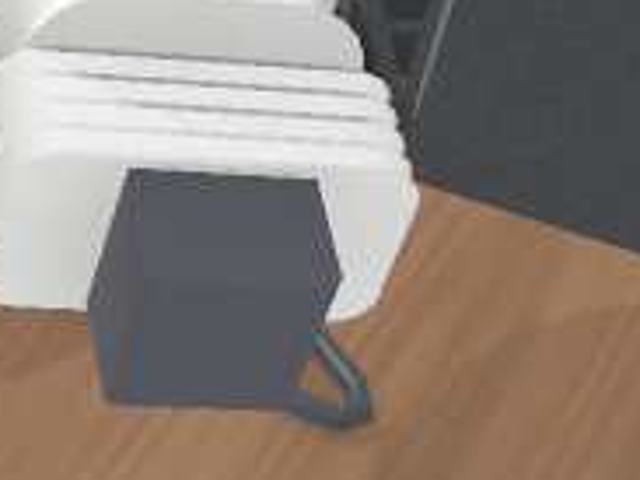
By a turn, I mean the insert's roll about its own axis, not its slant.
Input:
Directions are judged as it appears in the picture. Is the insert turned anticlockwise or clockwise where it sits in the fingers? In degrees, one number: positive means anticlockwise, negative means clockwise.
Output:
-11
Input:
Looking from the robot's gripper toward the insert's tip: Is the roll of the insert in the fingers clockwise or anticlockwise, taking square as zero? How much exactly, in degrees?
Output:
anticlockwise, 11°
